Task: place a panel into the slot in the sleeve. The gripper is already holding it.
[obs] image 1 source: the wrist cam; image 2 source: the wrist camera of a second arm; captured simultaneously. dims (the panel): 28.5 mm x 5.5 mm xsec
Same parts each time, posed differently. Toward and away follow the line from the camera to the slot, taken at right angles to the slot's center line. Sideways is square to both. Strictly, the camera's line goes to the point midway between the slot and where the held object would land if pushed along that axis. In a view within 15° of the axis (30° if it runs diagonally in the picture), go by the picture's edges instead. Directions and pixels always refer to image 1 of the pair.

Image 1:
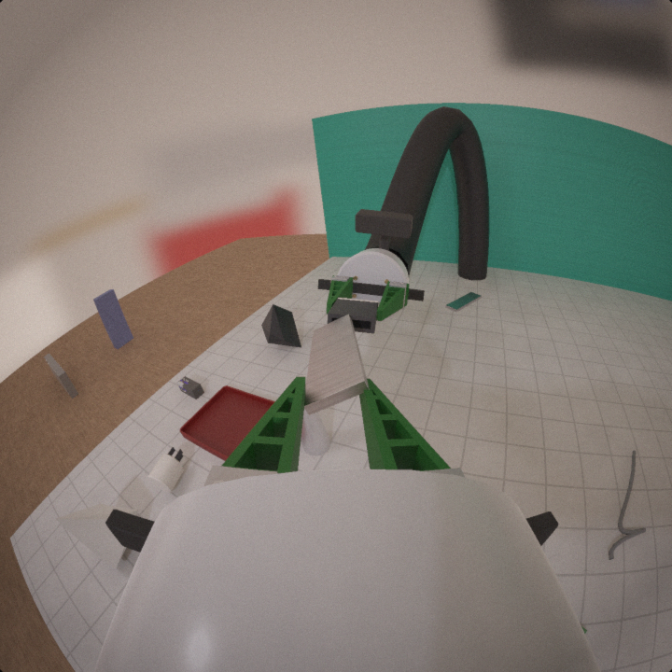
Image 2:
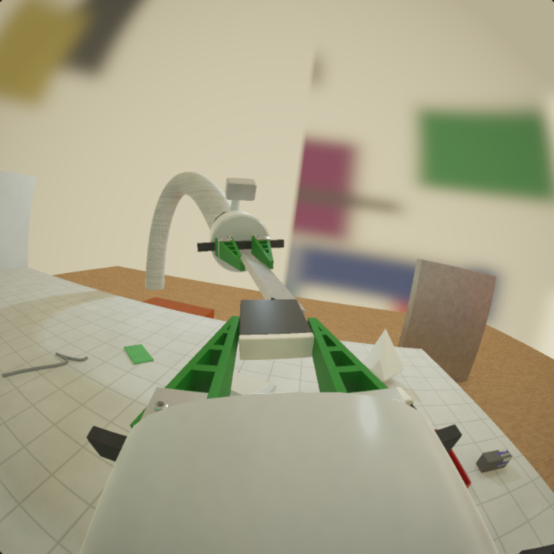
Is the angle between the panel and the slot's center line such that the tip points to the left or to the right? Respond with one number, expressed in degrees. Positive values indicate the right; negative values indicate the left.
-9.6

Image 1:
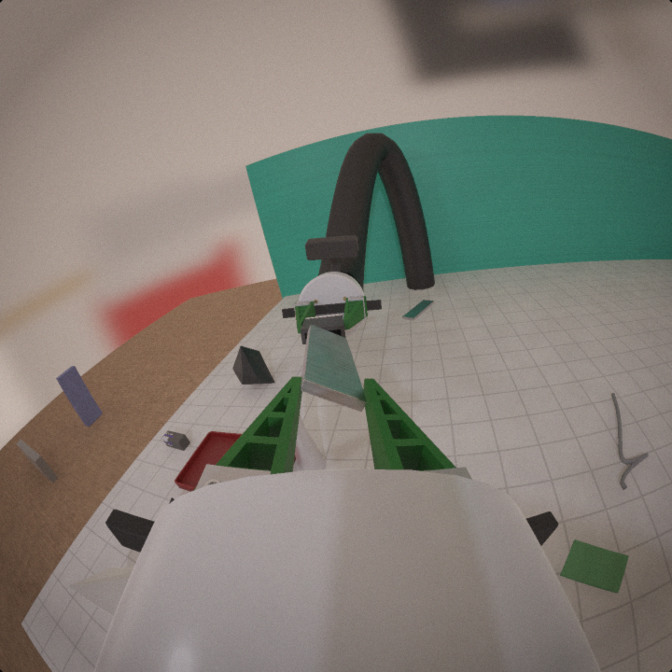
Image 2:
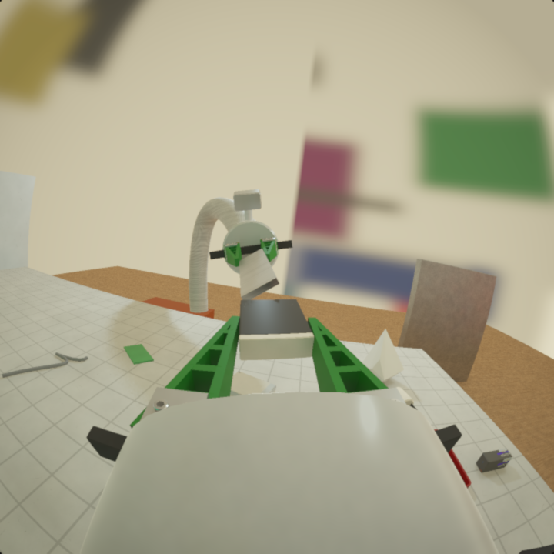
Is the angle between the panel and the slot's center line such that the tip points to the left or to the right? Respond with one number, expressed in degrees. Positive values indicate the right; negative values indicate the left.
-2.2

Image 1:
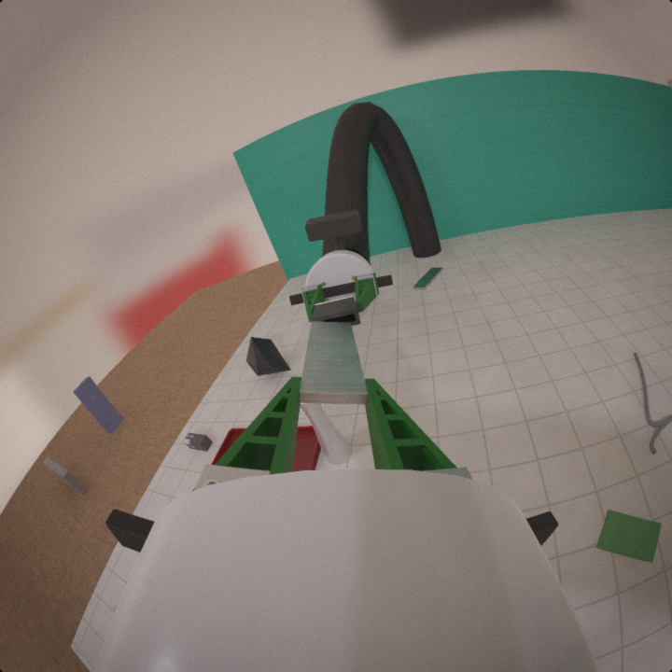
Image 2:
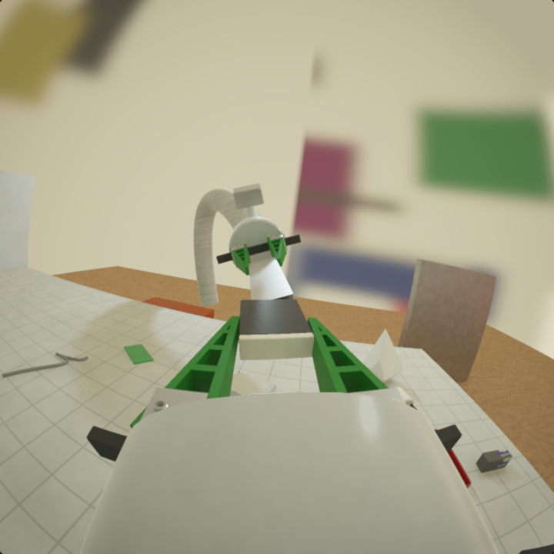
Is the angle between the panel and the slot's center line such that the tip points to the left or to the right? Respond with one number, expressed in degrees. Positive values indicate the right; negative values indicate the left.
-0.6

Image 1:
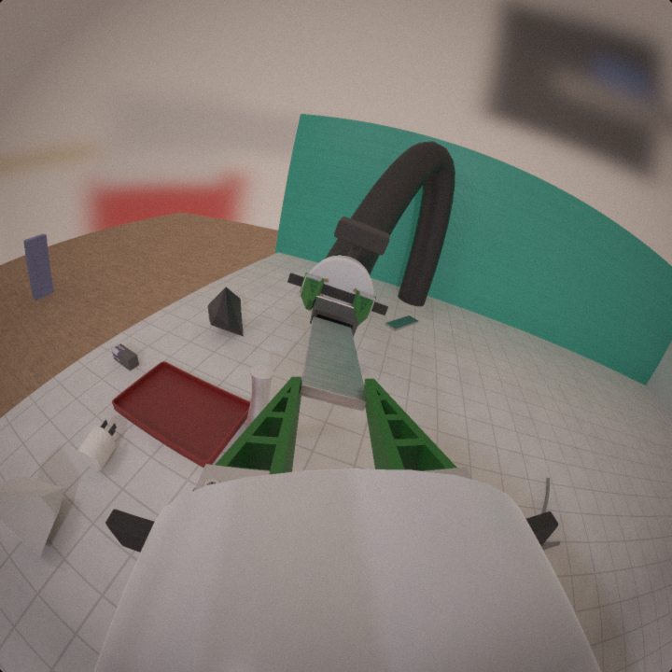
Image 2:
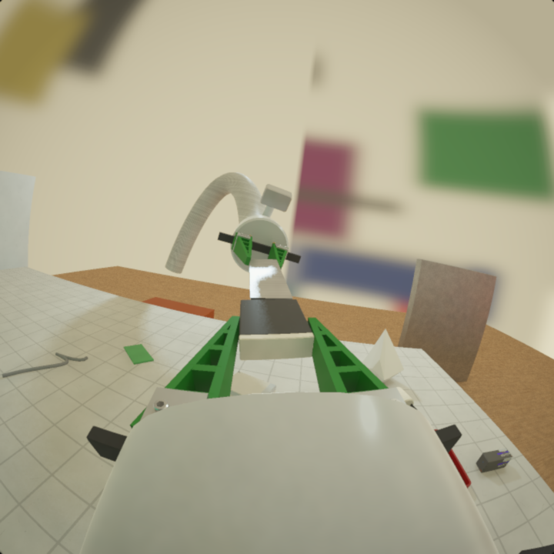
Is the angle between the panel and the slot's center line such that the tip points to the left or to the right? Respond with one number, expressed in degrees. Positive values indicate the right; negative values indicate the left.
+0.3

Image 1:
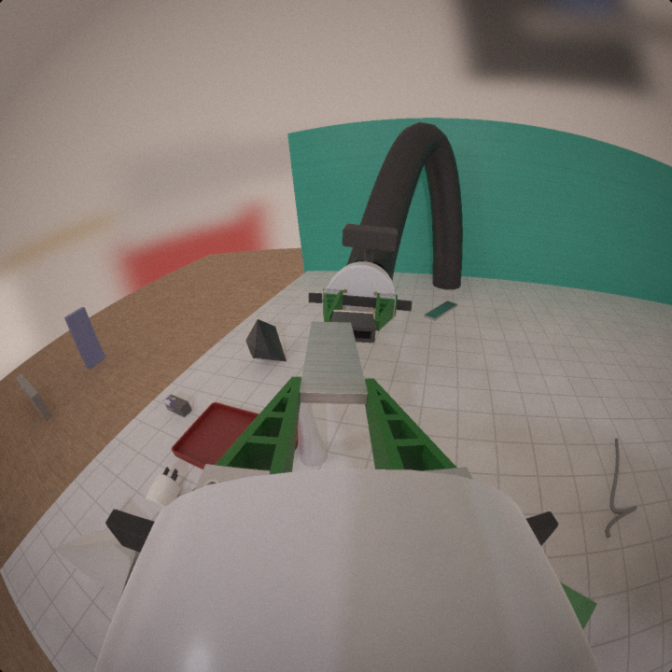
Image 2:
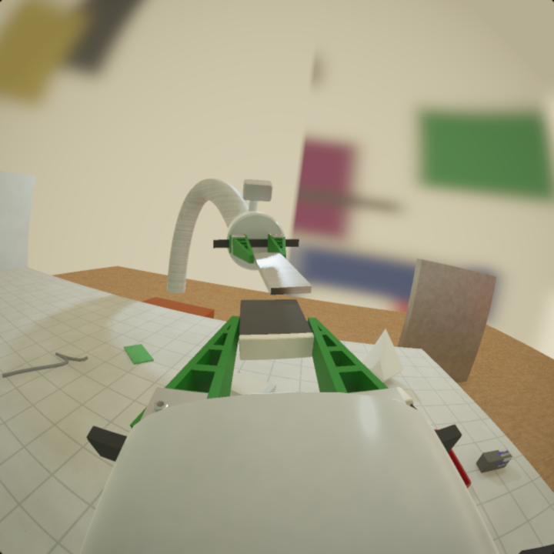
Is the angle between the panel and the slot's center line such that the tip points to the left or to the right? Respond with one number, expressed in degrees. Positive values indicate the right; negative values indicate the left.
-5.2
